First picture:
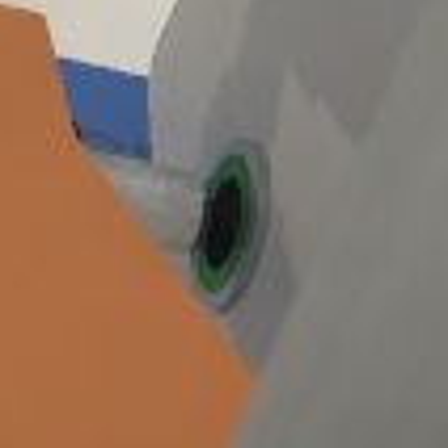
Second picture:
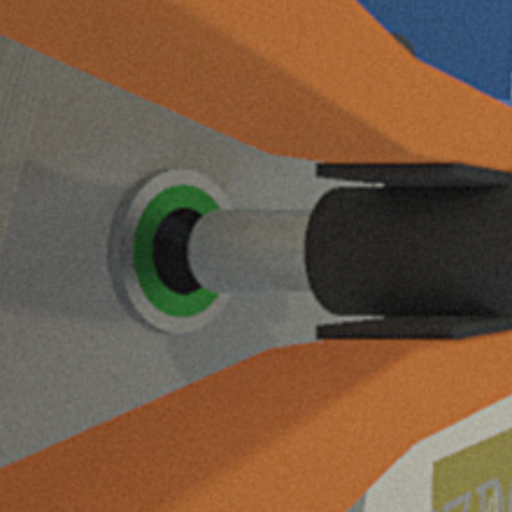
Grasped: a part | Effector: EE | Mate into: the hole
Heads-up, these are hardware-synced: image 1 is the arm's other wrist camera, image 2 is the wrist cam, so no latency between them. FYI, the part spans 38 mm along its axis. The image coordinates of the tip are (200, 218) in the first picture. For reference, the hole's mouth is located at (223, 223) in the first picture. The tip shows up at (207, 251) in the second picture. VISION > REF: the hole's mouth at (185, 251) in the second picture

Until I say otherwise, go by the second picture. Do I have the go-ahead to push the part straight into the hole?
Yes. It's lined up and straight, so guide it straight in.
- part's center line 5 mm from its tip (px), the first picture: (150, 207)
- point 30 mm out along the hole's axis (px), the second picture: (477, 254)
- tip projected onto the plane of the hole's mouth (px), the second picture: (184, 251)
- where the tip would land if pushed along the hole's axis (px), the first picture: (223, 223)
